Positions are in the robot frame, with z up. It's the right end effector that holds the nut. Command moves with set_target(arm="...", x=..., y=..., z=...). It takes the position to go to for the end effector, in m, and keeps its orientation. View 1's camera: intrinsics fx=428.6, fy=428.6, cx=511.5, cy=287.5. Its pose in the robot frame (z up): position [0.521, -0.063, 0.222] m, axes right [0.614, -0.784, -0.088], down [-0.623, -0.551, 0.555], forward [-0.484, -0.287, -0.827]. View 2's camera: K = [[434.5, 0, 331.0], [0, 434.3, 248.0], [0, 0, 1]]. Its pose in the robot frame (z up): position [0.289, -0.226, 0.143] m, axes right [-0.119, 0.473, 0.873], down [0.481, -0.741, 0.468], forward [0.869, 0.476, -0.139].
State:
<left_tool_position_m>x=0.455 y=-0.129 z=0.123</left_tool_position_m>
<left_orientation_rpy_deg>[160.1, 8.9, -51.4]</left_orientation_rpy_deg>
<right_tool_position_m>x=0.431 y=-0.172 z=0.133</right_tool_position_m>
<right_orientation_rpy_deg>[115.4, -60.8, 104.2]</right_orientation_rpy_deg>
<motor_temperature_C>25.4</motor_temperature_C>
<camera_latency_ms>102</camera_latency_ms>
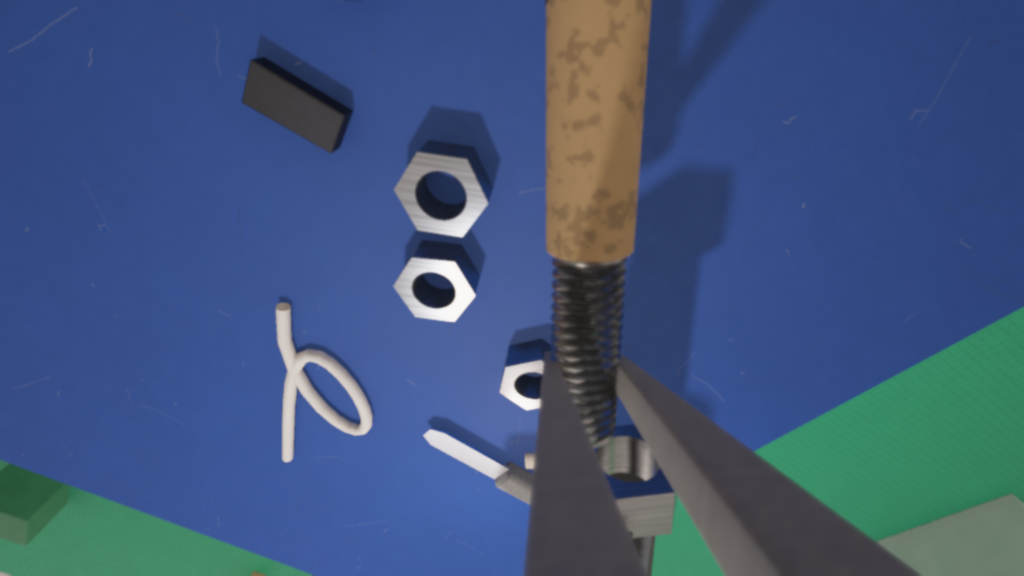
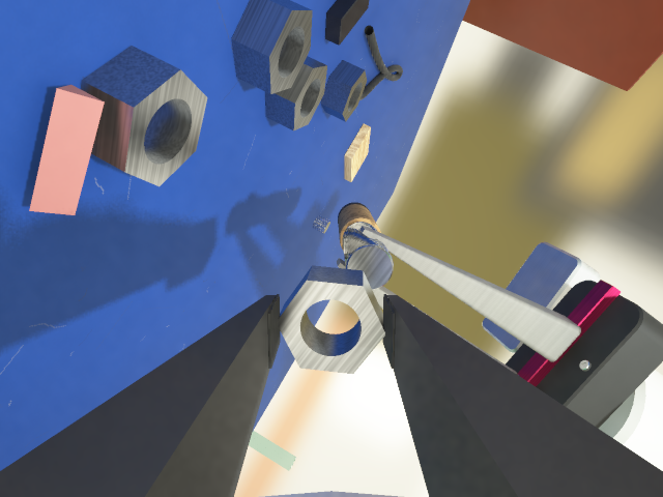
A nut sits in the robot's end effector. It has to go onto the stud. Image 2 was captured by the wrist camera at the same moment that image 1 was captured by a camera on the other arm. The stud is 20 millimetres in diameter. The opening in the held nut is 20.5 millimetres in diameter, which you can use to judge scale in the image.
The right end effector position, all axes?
x=0.431 y=-0.172 z=0.133
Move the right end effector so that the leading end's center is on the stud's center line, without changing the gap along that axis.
set_target(arm="right", x=0.422, y=-0.159, z=0.141)
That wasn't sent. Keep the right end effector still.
set_target(arm="right", x=0.431, y=-0.172, z=0.133)
